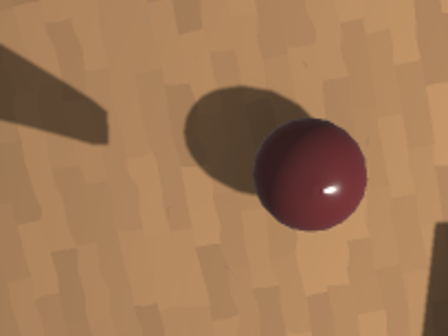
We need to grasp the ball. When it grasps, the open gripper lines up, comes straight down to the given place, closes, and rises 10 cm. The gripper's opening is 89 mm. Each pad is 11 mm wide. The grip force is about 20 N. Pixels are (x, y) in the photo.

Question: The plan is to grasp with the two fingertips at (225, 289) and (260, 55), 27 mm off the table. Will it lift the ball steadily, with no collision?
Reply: No
